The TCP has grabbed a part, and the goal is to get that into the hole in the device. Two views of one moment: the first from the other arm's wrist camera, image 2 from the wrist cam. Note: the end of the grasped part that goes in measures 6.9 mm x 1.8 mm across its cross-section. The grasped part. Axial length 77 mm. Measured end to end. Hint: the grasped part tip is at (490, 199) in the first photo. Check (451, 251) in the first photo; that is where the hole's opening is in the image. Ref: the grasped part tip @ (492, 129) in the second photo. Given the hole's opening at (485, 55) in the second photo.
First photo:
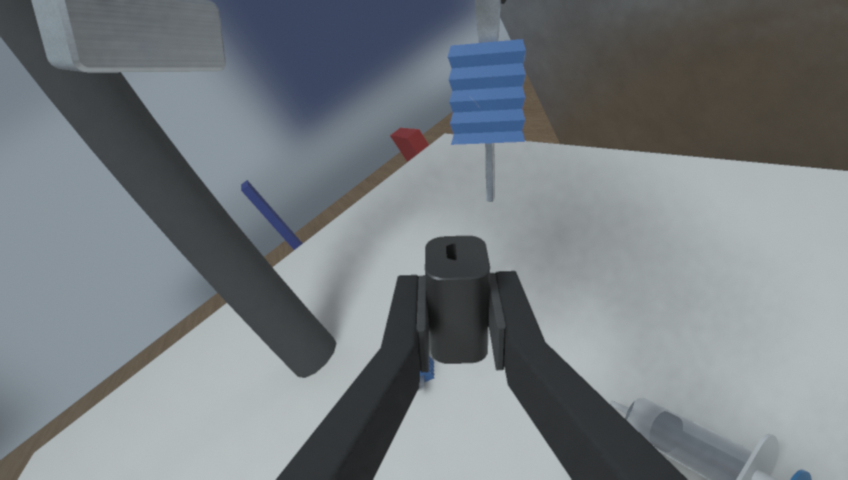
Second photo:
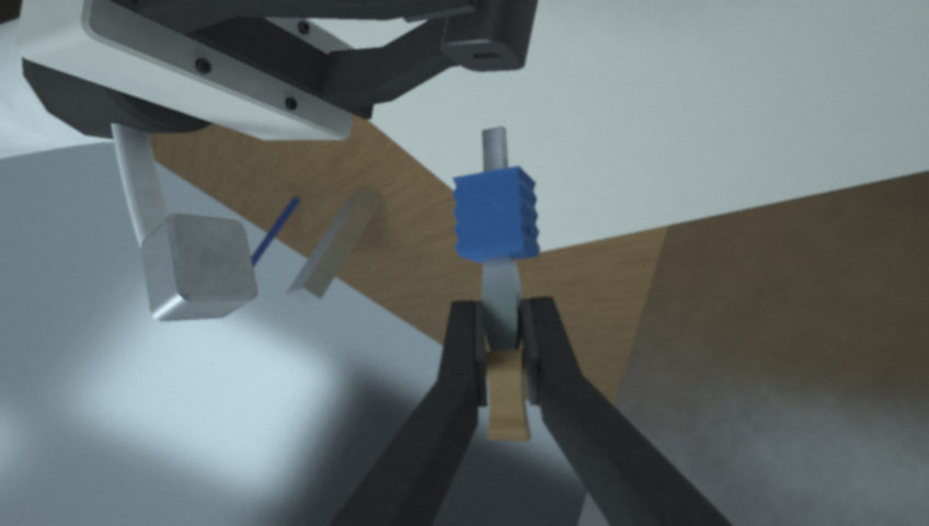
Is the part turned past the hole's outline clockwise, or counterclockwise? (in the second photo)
clockwise

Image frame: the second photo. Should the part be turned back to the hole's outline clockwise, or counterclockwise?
counterclockwise

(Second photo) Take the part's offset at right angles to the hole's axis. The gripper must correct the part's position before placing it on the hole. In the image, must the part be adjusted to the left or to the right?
To the left

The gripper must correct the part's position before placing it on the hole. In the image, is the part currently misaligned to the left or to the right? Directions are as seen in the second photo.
To the right

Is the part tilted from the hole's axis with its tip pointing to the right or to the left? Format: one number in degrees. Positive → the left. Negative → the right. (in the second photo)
14

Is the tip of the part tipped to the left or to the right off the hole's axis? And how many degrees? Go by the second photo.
14° left

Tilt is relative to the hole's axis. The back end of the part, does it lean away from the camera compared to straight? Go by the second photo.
No

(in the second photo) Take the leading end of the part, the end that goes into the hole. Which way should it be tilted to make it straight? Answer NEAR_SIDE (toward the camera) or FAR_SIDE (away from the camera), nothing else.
NEAR_SIDE

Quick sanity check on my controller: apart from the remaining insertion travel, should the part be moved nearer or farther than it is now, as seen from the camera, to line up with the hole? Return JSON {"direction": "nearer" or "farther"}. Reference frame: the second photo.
{"direction": "nearer"}

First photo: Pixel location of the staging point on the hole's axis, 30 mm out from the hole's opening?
(447, 138)

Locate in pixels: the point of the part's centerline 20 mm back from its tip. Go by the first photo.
(489, 111)

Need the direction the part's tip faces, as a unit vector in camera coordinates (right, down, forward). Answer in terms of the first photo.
[0.05, 0.96, 0.28]

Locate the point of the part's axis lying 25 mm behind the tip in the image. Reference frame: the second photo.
(497, 224)

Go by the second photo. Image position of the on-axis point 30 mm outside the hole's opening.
(460, 178)

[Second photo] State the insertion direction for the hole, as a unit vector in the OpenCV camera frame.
[0.20, -0.98, -0.02]

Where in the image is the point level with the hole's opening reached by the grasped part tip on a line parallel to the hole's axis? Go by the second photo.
(504, 72)

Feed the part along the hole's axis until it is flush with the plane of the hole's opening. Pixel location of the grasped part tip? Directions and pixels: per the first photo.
(489, 250)
